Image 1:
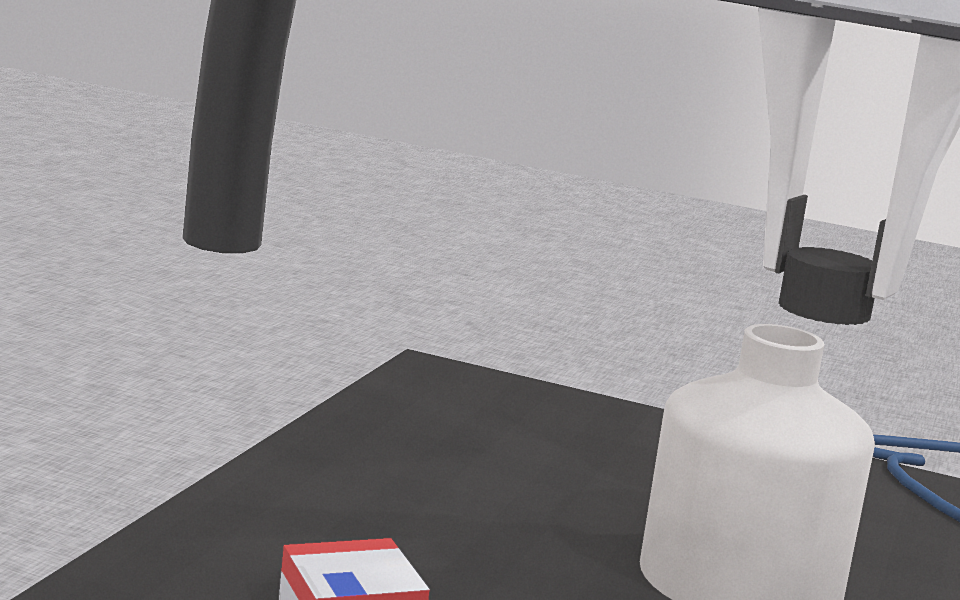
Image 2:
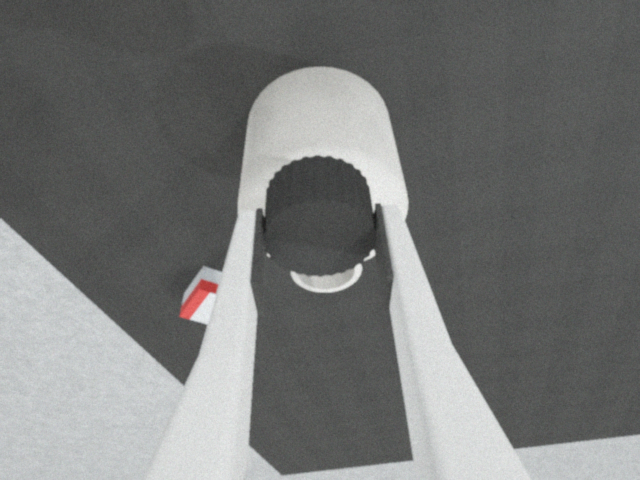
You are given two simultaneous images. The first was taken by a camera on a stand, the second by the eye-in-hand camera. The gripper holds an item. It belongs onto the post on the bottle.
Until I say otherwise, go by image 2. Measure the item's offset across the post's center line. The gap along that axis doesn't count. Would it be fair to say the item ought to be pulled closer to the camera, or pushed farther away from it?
pushed

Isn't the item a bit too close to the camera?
Yes
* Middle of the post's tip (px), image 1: (784, 335)
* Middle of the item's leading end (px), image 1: (824, 310)
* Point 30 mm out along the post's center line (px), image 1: (798, 258)
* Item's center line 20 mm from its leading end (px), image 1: (833, 262)
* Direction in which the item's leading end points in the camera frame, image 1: [-0.12, 0.95, 0.27]
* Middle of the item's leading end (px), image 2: (318, 196)
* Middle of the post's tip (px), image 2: (326, 272)
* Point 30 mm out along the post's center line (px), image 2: (329, 335)
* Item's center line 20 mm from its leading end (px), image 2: (319, 239)
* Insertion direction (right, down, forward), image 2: [-0.03, -0.73, 0.68]
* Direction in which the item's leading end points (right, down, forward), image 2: [-0.03, -0.73, 0.68]
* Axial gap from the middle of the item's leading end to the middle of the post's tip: 1.3 mm
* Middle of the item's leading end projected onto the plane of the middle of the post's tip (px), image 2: (317, 194)
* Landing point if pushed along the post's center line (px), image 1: (823, 313)
